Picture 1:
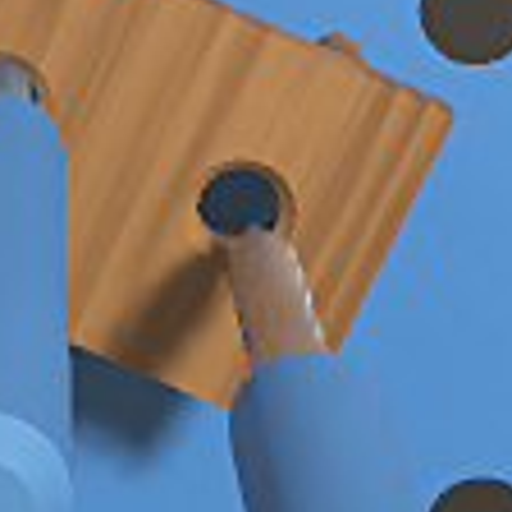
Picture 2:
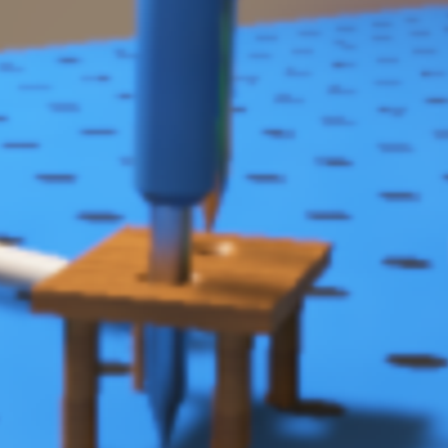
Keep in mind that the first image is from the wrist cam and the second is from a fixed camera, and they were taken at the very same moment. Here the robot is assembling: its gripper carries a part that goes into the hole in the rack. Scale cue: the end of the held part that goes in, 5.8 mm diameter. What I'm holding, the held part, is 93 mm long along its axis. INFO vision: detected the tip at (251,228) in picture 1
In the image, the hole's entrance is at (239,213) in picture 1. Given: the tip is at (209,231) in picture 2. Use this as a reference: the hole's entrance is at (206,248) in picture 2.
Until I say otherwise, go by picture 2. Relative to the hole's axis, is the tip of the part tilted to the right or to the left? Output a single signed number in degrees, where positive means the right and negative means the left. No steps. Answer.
+0.4
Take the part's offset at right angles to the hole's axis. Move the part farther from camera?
No
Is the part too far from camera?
Yes
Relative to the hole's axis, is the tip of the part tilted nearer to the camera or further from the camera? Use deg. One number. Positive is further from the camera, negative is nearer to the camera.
-1.4
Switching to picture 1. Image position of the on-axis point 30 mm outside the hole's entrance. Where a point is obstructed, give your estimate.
(273,370)
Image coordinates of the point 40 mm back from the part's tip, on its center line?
(316,454)
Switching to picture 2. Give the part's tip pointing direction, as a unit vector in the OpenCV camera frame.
[-0.04, 0.98, 0.20]
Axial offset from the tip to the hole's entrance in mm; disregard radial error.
2.2 mm
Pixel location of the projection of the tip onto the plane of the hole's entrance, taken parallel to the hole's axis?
(208,247)
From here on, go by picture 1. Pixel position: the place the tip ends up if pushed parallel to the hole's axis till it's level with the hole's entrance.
(249,218)
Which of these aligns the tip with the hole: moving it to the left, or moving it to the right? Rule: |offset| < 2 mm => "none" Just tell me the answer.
none
